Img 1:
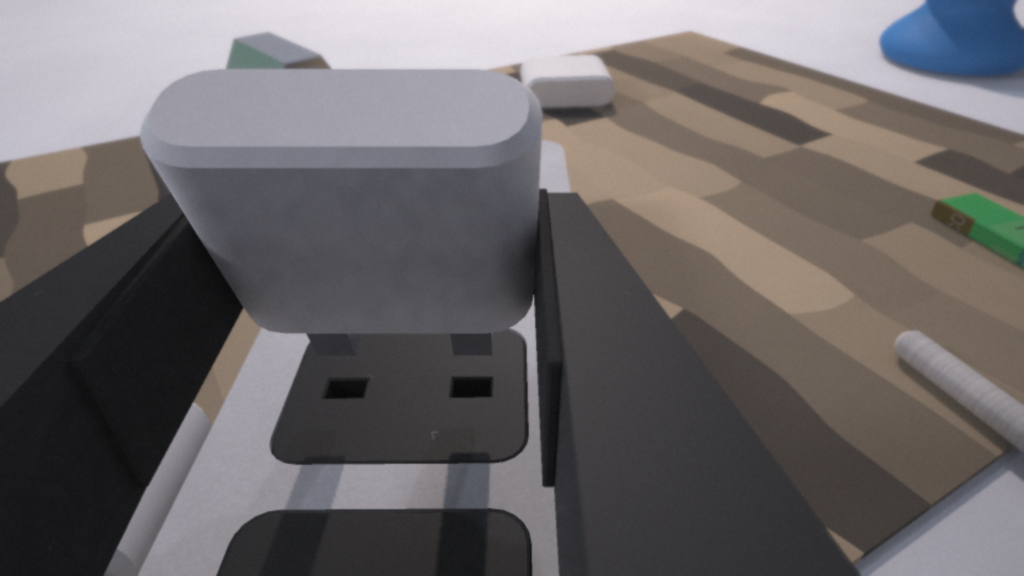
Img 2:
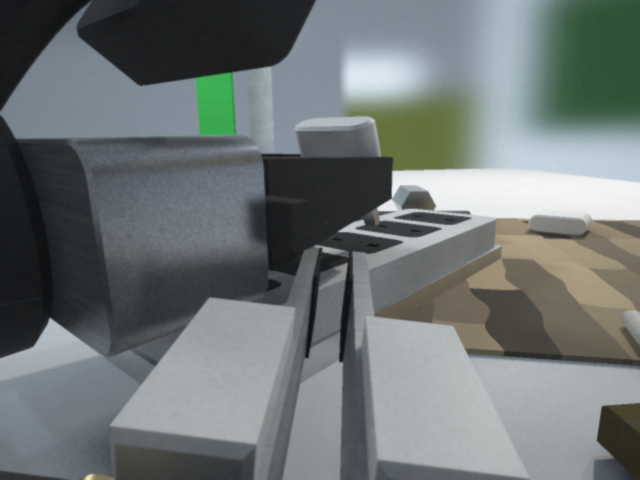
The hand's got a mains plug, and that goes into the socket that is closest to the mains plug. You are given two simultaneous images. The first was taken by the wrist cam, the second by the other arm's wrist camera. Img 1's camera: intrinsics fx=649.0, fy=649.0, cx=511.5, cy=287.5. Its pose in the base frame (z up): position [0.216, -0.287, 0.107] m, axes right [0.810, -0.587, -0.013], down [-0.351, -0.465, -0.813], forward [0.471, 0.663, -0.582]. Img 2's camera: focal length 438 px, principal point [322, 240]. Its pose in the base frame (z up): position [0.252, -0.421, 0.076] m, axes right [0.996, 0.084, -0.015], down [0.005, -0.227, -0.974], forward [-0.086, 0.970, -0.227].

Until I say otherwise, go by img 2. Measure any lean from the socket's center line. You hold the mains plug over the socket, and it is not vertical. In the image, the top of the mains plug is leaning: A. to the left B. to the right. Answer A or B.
A

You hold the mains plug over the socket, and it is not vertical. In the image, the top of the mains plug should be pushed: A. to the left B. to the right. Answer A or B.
B

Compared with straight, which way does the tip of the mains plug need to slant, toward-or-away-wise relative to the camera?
Toward the camera

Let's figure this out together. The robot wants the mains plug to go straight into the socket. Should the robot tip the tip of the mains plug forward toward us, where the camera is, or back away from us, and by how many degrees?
Forward toward us, 16.6 degrees.

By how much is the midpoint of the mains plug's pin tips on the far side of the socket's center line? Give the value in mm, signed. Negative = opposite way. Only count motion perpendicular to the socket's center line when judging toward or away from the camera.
-1.5

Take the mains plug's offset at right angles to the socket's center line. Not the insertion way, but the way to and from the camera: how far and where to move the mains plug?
1.5 mm farther from the camera

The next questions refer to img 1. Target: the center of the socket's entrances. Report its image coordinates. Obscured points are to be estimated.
[408, 387]

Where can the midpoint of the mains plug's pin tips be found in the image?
[406, 346]

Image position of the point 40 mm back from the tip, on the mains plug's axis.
[358, 172]

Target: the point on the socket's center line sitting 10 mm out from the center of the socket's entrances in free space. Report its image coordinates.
[402, 343]

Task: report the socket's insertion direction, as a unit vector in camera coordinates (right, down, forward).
[0.01, 0.81, 0.58]

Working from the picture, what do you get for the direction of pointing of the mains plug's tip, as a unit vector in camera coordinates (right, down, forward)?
[0.00, 0.56, 0.83]

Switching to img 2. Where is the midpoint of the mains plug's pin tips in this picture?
[353, 221]

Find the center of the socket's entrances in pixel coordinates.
[353, 241]

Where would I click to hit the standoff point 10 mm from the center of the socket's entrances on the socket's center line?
[353, 221]

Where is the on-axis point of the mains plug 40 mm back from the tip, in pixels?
[336, 142]

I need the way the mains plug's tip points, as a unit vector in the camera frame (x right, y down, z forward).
[0.23, 0.85, 0.47]

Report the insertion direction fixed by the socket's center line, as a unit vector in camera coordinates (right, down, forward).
[0.01, 0.97, 0.23]

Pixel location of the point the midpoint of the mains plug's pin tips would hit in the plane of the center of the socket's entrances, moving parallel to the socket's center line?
[353, 242]

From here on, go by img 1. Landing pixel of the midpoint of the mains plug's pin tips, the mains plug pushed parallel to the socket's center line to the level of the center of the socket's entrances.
[412, 392]

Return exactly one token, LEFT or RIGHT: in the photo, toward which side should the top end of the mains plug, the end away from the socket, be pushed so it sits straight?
RIGHT

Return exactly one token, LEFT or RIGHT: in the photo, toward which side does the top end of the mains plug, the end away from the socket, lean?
LEFT
